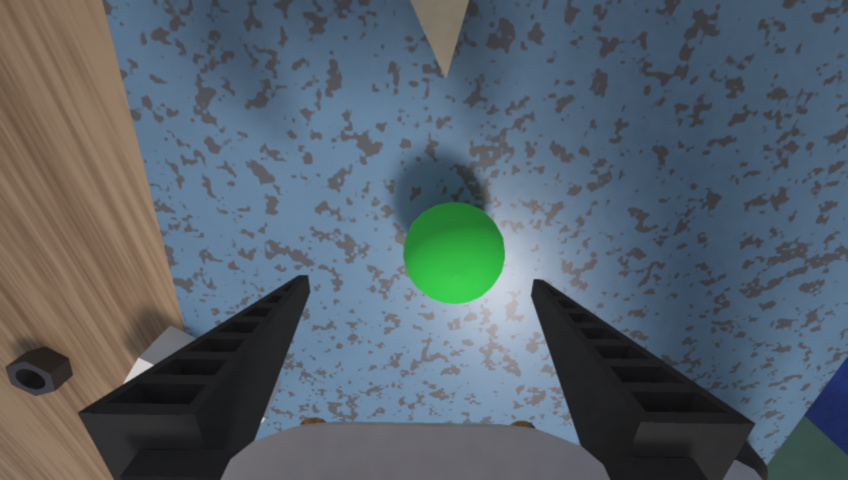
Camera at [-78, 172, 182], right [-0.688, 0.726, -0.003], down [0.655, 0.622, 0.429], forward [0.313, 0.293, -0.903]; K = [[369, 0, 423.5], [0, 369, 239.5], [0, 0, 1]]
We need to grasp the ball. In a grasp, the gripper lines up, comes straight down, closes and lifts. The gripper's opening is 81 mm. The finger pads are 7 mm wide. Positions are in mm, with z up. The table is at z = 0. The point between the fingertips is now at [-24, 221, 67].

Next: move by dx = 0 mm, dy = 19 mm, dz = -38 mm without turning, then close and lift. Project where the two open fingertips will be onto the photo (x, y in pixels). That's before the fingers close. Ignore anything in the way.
[364, 263] and [537, 266]

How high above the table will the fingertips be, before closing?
30 mm

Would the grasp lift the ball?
Yes.

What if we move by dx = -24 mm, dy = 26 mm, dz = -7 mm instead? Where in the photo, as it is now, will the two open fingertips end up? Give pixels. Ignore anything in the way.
[407, 274] and [620, 278]

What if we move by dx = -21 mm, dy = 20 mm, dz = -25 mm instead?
[393, 248] and [584, 252]

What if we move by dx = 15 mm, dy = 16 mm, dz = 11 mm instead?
[312, 350] and [535, 354]

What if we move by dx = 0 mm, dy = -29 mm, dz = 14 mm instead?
[218, 251] and [483, 256]

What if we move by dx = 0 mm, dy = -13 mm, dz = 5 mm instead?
[273, 267] and [510, 271]

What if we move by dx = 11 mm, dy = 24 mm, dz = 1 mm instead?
[343, 339] and [551, 343]

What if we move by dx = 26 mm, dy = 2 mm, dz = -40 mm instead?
[304, 273] and [471, 277]

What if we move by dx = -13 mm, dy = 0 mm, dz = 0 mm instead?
[331, 260] and [560, 264]
